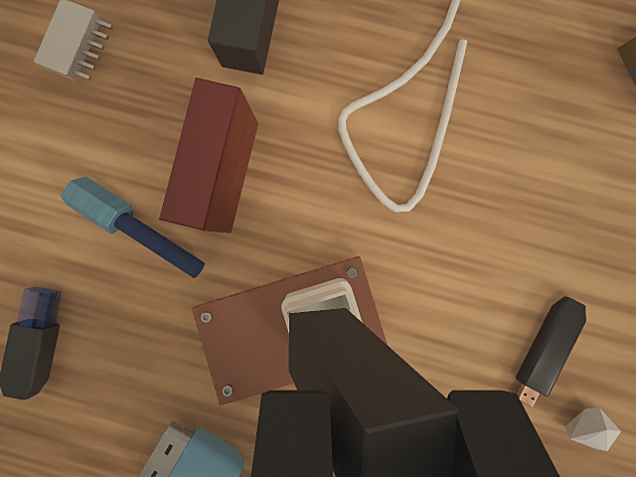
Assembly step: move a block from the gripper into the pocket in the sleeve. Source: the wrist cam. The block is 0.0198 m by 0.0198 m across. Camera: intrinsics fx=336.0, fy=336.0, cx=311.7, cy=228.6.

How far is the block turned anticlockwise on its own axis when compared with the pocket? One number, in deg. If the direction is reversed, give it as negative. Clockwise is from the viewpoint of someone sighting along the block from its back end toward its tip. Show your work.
Across its tip, its midline runs from [290, 341] to [342, 334]
Matched to the pocket, that would run from [291, 348] to [341, 327]
So it's rolled about 17° clockwise
Answer: -17
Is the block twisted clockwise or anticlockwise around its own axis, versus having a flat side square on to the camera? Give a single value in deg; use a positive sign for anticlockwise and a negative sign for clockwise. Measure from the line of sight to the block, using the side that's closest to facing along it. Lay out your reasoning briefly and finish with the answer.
Across its tip, its midline runs from [290, 341] to [342, 334]
Square to the camera, that would run from [294, 355] to [338, 320]
So it's rolled about 34° clockwise
Answer: -34
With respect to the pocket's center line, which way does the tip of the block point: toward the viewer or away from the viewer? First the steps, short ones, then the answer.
Tip at [317, 337]
50 mm back along its center line: [397, 450]
If it were straight, that would be at [316, 414]
The difference has a component of 47.7 px away from the viewer
At about 5.29 px/mm, that's 47.7 / 5.29 = 9.0 mm
Its back end leans asin(9.0 / 50) = 10° that way, so its tip points toward the viewer
Answer: Toward
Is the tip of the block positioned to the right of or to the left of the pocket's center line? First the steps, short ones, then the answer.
Tip at [317, 337], pocket at [325, 332]
Gap along the axis ≈ 6.7 mm
Pushed straight in, it lands at [317, 332]
Its miss has a component of 8.2 px to the left
Scale that way ≈ 2.8 px/mm
Offset = 8.2 / 2.8 = 2.9 mm
Answer: Left
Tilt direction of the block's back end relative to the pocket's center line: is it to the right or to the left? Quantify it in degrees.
18 deg right
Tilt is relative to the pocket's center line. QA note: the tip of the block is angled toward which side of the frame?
Left
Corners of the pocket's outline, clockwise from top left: [286, 312], [345, 294], [363, 353], [304, 371]
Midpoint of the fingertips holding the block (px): [381, 410]
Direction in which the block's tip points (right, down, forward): [-0.30, -0.14, 0.94]
